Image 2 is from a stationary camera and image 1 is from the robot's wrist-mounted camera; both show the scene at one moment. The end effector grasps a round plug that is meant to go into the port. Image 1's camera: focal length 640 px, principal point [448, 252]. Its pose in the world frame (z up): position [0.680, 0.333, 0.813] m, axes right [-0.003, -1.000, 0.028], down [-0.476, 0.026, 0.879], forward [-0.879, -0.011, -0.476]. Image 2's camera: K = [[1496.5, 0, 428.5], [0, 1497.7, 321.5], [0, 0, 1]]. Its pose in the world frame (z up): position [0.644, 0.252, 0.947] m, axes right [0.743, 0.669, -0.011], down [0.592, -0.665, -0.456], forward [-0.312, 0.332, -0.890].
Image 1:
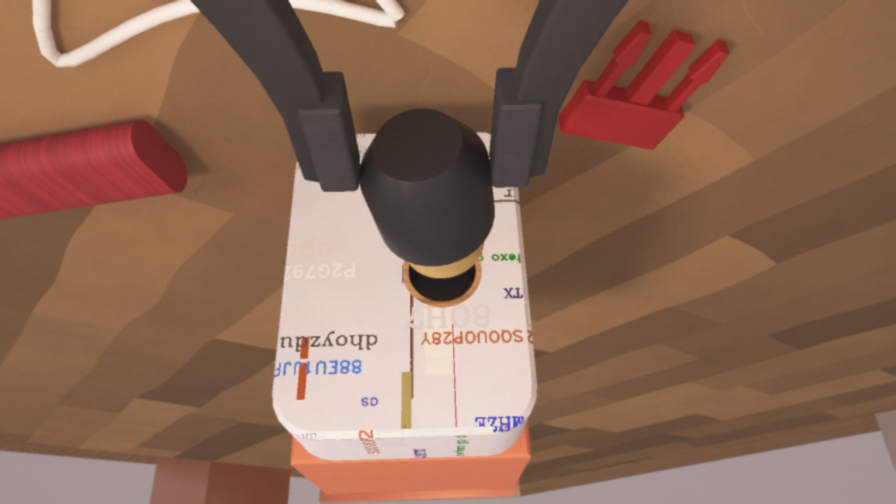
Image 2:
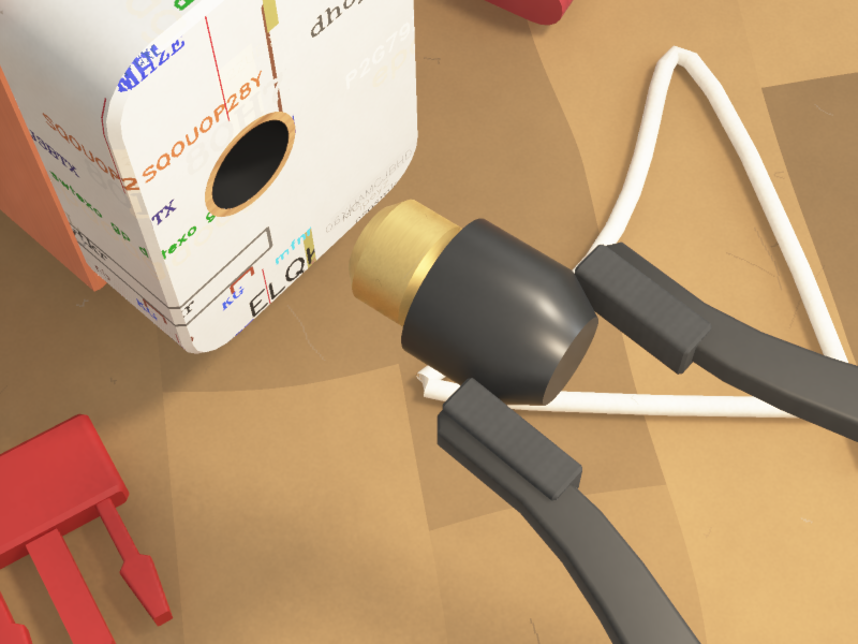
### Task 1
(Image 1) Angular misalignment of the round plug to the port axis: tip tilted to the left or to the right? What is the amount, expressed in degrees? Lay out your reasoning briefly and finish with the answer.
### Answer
Tip at [444, 246]
30 mm back along its center line: [423, 167]
If it were straight, that would be at [443, 165]
The difference has a component of 20.6 px to the left
At about 5.61 px/mm, that's 20.6 / 5.61 = 3.7 mm
Its rear end leans asin(3.7 / 30) = 7° that way, so its tip points to the right
=> right, 7 degrees
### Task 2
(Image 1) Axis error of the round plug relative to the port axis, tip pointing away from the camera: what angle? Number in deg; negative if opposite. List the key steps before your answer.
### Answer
If it were straight, the round plug would be seen about 29° from end-on
It's seen about 29° from end-on
Its rear end leans 29 - 29 = 0°
=> 0
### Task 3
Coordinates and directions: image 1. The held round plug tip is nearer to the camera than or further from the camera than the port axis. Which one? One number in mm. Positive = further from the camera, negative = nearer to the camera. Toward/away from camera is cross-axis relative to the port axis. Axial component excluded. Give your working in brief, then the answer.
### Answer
Image 1: tip at [444, 246], port at [442, 270]
Image 2: tip at [372, 241], port at [250, 164]
Let g be the gap along the axis, d the offset away from image 1's camera, and s the offset to the right in image 1
s ≈ 0.8 mm
In image 1 it looks 5.2 mm out along the axis: 0.45 g + 0.89 d = 5.2
In image 2 it looks 22.0 mm out along the axis: 0.89 g + 0.43 d - 0.17 s = 22.0
Solving: g = 29.2 mm, d = -8.9 mm
=> -8.9
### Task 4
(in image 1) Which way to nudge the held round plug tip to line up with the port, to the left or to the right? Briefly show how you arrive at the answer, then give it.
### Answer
Tip at [444, 246], port at [442, 270]
Gap along the axis ≈ 29.0 mm
Pushed straight in, it lands at [445, 301]
Its miss has a component of 3.1 px to the right
Scale that way ≈ 3.81 px/mm
Offset = 3.1 / 3.81 = 0.8 mm
=> left
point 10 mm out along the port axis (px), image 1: [441, 252]
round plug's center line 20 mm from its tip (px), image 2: [478, 305]
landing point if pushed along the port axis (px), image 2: [241, 138]
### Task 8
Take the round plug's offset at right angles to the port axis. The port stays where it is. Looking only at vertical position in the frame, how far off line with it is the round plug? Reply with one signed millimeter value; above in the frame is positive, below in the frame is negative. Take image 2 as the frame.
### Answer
+2.5 mm
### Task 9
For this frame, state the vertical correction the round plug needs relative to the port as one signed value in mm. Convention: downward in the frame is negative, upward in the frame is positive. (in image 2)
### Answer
-2.5 mm
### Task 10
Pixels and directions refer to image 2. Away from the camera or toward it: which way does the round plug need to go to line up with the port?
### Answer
away
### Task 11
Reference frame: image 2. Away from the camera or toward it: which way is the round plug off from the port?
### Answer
toward
